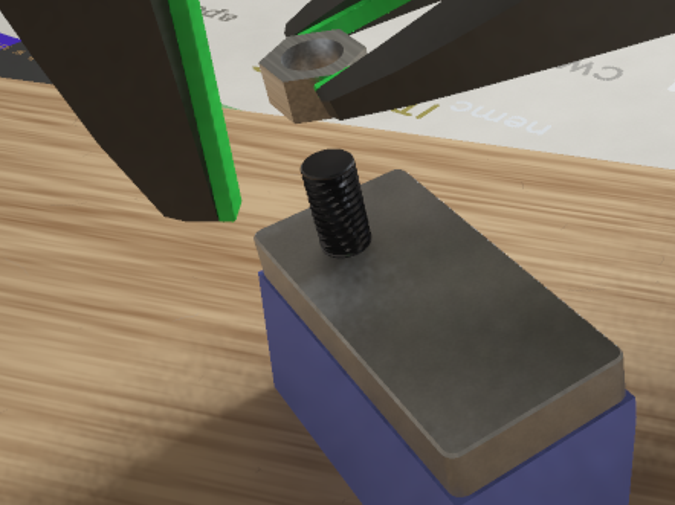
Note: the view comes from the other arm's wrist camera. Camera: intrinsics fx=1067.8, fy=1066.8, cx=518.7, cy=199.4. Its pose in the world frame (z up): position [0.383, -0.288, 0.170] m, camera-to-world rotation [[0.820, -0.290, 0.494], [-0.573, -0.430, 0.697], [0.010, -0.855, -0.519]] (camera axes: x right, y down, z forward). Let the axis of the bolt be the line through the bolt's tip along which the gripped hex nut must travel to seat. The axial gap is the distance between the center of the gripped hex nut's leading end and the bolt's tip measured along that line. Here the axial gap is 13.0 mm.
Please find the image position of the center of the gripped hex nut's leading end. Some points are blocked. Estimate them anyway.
x=322, y=96

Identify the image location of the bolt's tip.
x=327, y=162

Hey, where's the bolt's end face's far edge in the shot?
x=323, y=148

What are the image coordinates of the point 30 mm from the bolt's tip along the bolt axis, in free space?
x=296, y=36

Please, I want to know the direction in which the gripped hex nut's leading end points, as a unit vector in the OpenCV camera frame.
[0.10, 0.79, 0.60]

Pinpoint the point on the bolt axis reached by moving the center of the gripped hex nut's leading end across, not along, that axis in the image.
x=314, y=110

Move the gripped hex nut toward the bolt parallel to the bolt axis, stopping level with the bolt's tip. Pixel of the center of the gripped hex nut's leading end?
x=334, y=148

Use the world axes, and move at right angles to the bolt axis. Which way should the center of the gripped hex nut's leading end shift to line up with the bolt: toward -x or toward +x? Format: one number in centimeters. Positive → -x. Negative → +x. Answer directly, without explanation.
+0.38

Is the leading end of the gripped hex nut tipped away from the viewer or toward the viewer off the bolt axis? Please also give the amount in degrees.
away, 2°

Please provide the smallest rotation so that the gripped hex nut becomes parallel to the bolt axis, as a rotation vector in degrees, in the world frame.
[-1, 1, 0]

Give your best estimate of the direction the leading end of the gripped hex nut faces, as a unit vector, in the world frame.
[0.15, 0.02, -0.99]

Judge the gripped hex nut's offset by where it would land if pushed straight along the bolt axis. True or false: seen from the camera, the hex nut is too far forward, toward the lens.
False

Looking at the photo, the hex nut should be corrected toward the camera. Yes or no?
Yes

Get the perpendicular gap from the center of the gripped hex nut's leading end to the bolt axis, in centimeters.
0.55 cm
